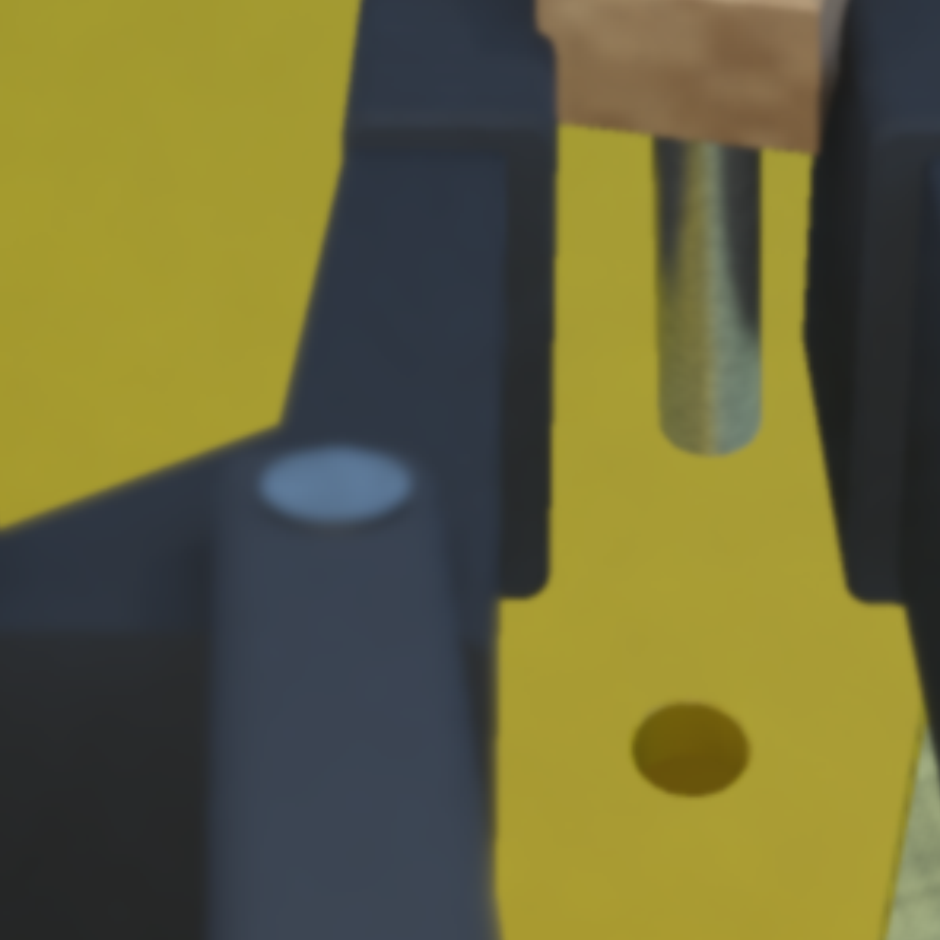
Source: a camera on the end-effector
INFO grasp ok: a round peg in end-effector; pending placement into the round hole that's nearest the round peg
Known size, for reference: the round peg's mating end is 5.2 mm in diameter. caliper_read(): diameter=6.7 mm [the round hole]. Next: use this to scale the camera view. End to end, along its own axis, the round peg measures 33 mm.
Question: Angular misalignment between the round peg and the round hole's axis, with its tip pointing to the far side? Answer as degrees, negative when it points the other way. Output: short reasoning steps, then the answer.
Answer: Tip at [709, 418]
20 mm back along its center line: [706, 121]
If it were straight, that would be at [722, 122]
The difference has a component of 0.8 px to the far side
At about 14.41 px/mm, that's 0.8 / 14.41 = 0.1 mm
Its upper end leans asin(0.1 / 20) = 0° that way
Final answer: 0
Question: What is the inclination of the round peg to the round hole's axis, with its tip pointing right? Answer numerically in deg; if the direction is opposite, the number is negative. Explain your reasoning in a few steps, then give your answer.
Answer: Tip at [709, 418]
20 mm back along its center line: [706, 121]
If it were straight, that would be at [722, 122]
The difference has a component of 16.5 px left
At about 21.68 px/mm, that's 16.5 / 21.68 = 0.8 mm
Its upper end leans asin(0.8 / 20) = 2° that way, so its tip points right
Final answer: 2
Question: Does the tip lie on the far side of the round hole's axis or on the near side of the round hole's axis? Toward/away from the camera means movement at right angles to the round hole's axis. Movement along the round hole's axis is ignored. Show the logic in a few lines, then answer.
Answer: Tip at [709, 418], round hole at [690, 746]
Gap along the axis ≈ 31.0 mm
Pushed straight in, it lands at [693, 793]
Its miss has a component of 46.0 px to the near side
Scale that way ≈ 14.19 px/mm
Offset = 46.0 / 14.19 = 3.2 mm
Final answer: Near side
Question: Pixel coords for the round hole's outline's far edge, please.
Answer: [692, 700]
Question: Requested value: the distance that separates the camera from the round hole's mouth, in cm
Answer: 19.3 cm
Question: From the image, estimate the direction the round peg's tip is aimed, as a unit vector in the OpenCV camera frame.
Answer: [0.05, 0.74, 0.67]
